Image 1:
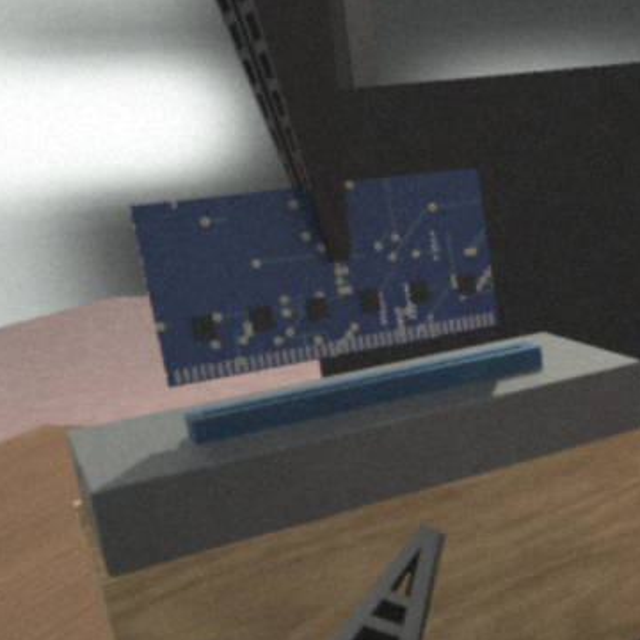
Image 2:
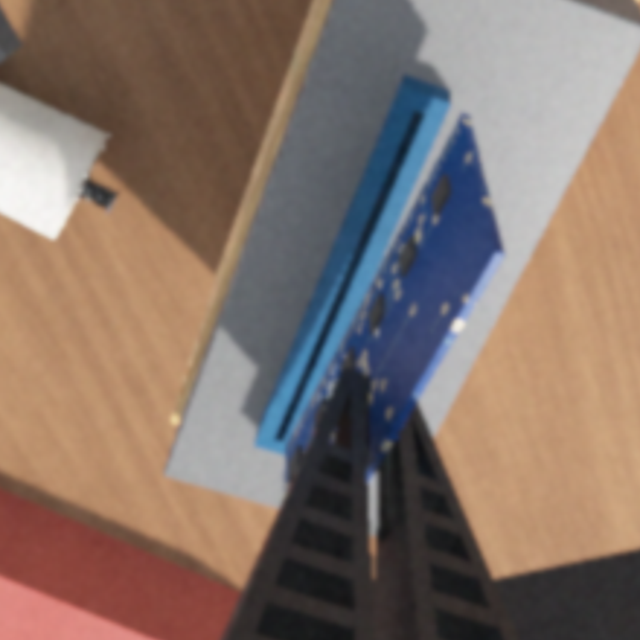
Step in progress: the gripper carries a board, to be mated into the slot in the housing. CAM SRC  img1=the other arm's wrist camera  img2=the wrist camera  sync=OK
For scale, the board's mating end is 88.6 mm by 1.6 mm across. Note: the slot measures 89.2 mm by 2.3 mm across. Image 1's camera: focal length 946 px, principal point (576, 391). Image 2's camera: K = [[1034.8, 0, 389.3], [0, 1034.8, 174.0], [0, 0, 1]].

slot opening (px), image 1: (376, 377)
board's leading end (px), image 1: (345, 353)
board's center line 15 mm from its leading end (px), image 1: (336, 297)
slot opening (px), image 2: (342, 292)
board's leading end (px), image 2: (368, 295)
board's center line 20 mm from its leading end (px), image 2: (372, 362)
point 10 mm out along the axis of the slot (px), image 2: (338, 322)
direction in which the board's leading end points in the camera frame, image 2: [-0.05, -0.51, 0.86]
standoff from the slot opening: 7 mm
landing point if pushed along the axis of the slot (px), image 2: (370, 275)
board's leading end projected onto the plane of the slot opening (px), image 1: (349, 378)
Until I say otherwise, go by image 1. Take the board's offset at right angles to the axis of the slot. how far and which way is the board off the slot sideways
7 mm left
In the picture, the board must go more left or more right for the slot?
More right
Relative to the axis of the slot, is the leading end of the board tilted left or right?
right
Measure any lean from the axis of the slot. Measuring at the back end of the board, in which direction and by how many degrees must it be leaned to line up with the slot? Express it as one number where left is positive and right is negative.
-2°
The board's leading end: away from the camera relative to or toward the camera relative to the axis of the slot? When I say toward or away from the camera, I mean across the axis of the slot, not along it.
away
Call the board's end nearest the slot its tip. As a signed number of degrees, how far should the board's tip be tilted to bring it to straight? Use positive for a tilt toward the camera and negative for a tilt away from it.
-5°
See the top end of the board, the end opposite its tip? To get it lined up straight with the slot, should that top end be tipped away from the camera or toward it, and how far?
Toward the camera, 5 degrees.
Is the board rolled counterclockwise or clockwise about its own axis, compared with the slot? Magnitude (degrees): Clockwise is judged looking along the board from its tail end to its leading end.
3° clockwise
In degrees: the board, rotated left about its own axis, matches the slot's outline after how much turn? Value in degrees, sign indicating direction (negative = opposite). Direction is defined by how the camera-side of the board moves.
-3
